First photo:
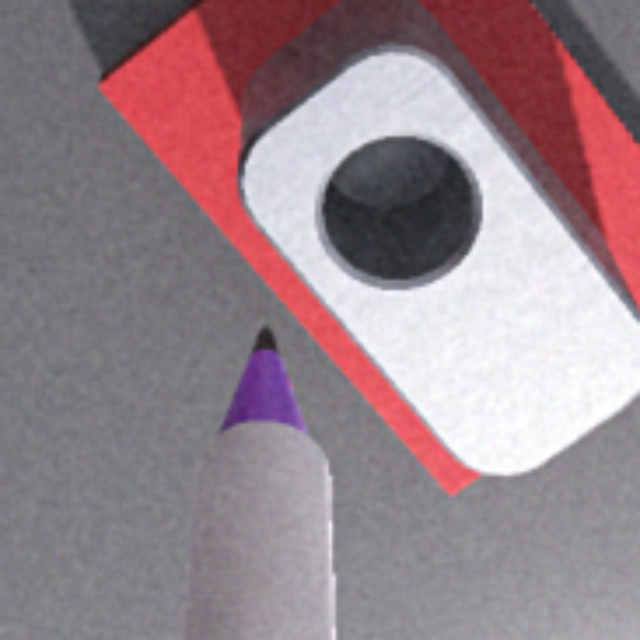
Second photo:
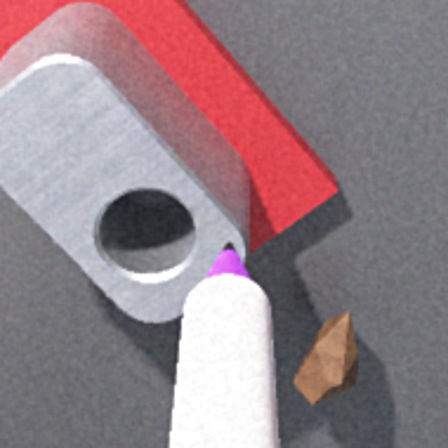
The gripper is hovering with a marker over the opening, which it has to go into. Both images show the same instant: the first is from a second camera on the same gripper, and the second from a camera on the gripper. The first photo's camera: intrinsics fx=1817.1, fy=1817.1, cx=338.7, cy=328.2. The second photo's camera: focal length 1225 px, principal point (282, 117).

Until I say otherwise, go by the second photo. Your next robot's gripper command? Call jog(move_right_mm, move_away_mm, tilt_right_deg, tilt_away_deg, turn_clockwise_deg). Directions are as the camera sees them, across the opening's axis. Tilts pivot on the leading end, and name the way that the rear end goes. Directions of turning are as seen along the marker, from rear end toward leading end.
jog(-16.3, 10.4, 1, 7, 0)
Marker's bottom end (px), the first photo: (265, 332)
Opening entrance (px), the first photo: (398, 211)
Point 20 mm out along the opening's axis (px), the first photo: (408, 264)
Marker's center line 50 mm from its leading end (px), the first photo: (259, 584)
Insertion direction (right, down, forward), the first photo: [-0.03, -0.38, 0.93]
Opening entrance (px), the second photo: (147, 235)
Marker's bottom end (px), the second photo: (229, 245)
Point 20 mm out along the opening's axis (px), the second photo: (139, 284)
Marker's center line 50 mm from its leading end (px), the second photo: (226, 367)
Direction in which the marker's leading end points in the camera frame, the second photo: [-0.03, -0.27, 0.96]
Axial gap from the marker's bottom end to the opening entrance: 20.4 mm
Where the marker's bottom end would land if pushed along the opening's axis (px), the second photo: (230, 197)
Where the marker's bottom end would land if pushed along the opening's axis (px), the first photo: (267, 273)
